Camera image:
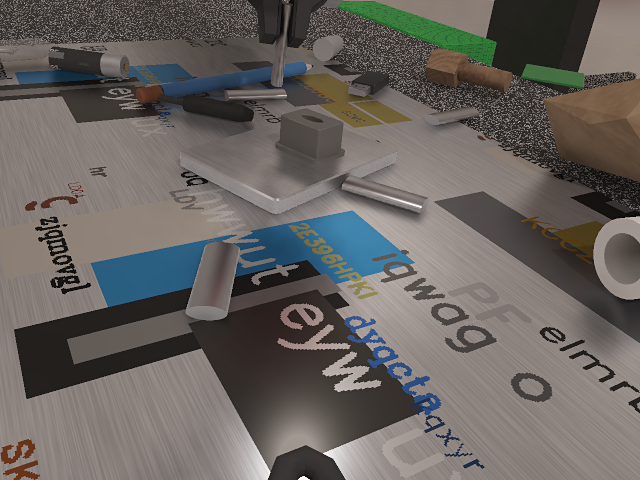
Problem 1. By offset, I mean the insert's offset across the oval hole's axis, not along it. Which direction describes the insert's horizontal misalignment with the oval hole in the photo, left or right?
Left
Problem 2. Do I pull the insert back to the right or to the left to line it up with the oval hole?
right
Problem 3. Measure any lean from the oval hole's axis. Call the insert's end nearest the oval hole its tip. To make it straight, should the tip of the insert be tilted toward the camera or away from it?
The tip should be tilted 5° away from the camera.
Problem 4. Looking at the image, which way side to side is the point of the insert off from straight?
Left
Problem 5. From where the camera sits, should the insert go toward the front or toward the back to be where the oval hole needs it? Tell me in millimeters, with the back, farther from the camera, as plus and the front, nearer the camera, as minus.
-20.6 mm
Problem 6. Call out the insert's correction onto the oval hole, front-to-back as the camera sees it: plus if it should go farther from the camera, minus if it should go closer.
-20.6 mm
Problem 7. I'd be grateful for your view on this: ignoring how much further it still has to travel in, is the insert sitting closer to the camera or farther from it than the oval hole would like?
farther
